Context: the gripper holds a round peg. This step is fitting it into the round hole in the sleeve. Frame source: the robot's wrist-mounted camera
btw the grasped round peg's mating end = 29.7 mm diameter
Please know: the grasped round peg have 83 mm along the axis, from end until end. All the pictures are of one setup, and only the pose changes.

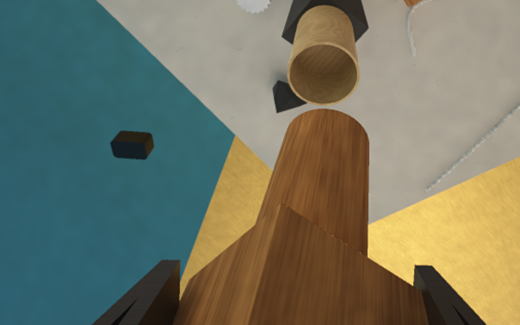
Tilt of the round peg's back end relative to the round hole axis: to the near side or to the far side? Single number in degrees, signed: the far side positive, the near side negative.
2
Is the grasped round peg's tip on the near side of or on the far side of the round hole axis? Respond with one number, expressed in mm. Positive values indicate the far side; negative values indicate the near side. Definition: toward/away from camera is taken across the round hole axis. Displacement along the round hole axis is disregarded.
-7
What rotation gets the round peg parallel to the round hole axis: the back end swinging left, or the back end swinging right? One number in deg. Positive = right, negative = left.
6
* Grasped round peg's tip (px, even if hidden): [327, 140]

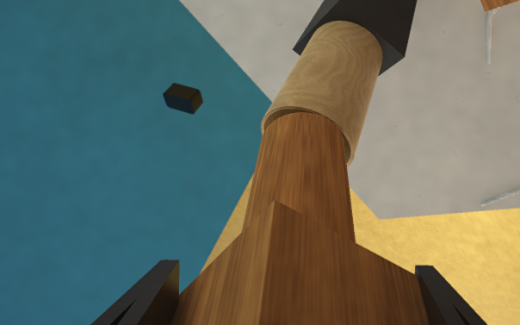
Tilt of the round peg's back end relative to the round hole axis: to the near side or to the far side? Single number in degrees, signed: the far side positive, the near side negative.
-18
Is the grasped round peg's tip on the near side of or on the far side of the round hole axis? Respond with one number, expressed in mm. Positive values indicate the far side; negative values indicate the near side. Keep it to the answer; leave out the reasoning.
-6
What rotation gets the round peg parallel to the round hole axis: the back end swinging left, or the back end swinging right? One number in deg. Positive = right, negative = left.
-14
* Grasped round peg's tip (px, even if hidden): [302, 144]

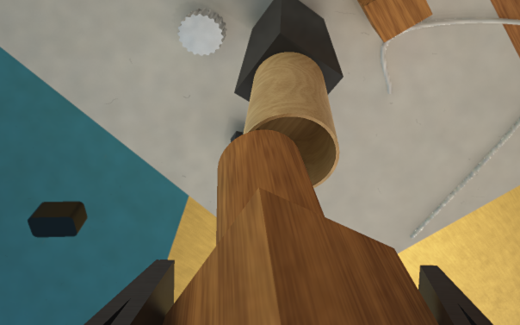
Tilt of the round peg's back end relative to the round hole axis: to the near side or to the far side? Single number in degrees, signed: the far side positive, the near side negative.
-7
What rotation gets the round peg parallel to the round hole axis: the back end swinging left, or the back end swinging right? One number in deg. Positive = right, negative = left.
-9
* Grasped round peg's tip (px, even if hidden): [260, 164]

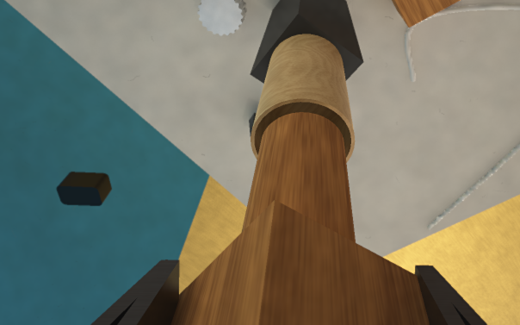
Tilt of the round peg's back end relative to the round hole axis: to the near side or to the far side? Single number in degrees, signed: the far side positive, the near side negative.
0
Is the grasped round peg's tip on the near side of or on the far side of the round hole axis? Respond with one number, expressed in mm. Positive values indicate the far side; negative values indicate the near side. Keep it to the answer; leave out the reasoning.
0
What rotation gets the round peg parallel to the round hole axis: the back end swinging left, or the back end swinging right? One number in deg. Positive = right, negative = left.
0
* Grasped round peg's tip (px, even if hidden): [302, 144]

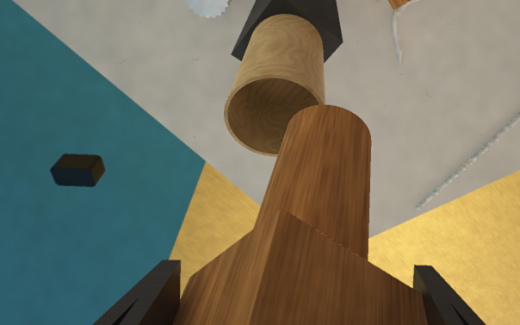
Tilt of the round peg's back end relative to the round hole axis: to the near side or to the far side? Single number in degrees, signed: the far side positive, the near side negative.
4
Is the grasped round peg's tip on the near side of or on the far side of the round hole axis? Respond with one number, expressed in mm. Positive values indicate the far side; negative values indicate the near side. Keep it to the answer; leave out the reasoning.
0
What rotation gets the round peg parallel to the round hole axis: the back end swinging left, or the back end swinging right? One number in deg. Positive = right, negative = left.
9
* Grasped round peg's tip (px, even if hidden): [328, 135]

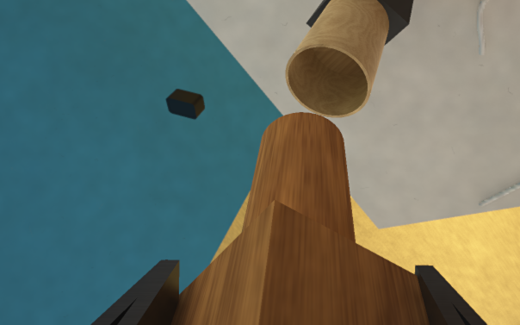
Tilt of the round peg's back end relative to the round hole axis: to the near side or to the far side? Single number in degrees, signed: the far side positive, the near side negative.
-12
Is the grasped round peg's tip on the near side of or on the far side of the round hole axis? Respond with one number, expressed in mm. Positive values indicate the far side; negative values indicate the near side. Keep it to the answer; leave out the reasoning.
5
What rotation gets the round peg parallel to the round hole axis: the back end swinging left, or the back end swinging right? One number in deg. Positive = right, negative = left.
-14
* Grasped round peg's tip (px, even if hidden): [302, 144]

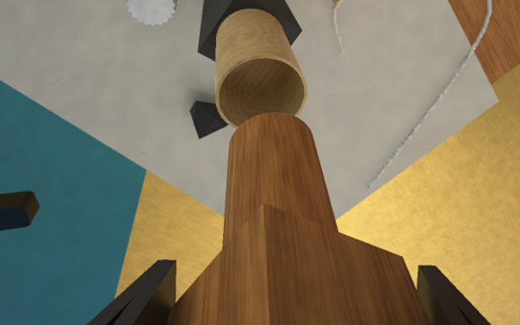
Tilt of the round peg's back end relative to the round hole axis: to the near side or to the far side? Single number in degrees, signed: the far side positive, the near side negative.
-1
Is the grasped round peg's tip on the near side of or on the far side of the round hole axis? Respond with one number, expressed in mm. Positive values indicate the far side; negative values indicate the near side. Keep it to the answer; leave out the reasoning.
5
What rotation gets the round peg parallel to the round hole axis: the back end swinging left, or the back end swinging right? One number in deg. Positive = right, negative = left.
4
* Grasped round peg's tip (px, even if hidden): [272, 144]

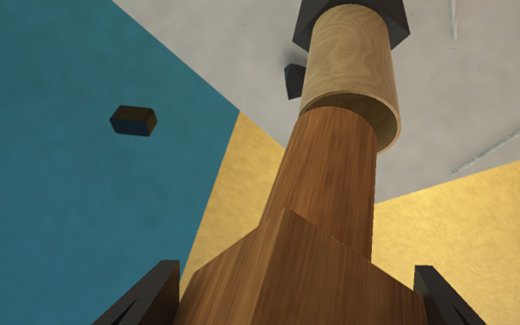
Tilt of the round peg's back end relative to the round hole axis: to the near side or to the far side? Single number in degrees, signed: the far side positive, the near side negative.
-7
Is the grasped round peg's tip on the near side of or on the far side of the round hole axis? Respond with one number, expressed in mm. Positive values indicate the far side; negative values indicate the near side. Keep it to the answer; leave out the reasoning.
-1
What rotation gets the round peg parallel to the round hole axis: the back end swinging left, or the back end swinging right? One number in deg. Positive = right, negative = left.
6
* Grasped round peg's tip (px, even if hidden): [334, 137]
